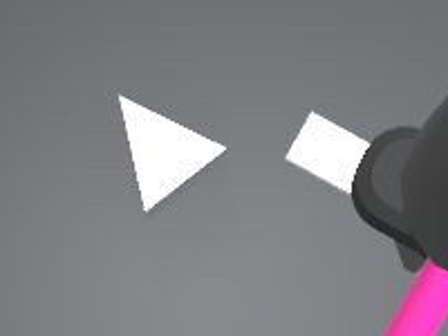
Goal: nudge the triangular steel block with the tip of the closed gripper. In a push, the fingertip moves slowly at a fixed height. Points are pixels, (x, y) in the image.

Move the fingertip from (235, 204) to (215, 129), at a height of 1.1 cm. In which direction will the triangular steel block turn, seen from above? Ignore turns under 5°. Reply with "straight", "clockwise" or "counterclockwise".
counterclockwise
